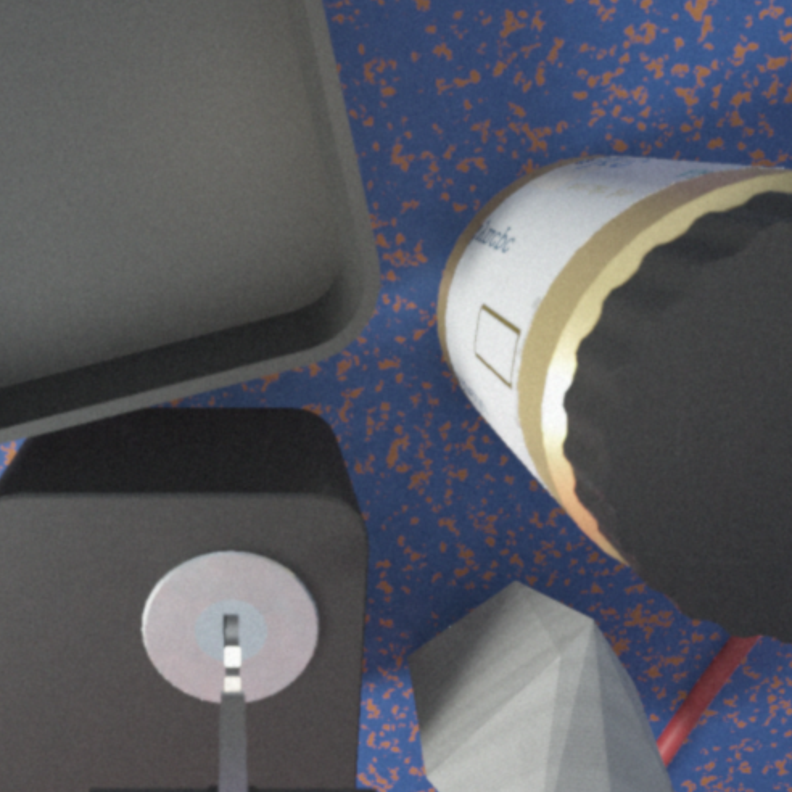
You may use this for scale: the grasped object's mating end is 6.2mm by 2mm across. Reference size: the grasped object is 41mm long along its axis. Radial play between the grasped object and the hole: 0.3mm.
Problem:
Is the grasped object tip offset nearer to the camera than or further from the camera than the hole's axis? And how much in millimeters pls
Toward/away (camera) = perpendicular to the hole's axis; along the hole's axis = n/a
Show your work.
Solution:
Leading end at (232, 619), hole at (230, 631)
Gap along the axis ≈ 8.0 mm
Pushed straight in, it lands at (232, 589)
Its miss has a component of 41.6 px nearer to the camera
Scale that way ≈ 5.22 px/mm
Offset = 41.6 / 5.22 = 8.0 mm
Answer: 8.0 mm nearer
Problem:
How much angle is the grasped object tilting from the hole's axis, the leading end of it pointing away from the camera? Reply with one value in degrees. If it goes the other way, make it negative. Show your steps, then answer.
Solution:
Leading end at (232, 619)
20 mm back along its center line: (232, 731)
If it were straight, that would be at (232, 712)
The difference has a component of 20.0 px further from the camera
At about 6.32 px/mm, that's 20.0 / 6.32 = 3.2 mm
Its back end leans asin(3.2 / 20) = 9° that way, so its leading end points nearer to the camera
Answer: -9
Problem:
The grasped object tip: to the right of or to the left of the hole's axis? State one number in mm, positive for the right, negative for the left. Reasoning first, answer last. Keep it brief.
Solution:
Leading end at (232, 619), hole at (230, 631)
Gap along the axis ≈ 8.0 mm
Pushed straight in, it lands at (232, 589)
Its miss has a component of 1.3 px to the right
Scale that way ≈ 6.03 px/mm
Offset = 1.3 / 6.03 = 0.2 mm
Answer: 0.2
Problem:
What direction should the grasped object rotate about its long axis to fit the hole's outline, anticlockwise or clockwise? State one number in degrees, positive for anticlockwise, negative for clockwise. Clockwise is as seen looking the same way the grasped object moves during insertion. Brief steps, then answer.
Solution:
Across its leading end, its midline runs from (225, 619) to (238, 619)
Matched to the hole, that would run from (225, 619) to (238, 619)
So it's rolled about 0°
Answer: 0
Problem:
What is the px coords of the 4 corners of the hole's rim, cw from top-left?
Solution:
(223, 614), (238, 614), (238, 648), (223, 648)
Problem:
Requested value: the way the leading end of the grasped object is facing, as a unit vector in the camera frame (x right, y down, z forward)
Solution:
[0.00, -0.43, 0.90]
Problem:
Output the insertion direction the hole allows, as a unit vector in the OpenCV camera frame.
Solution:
[0.00, -0.28, 0.96]
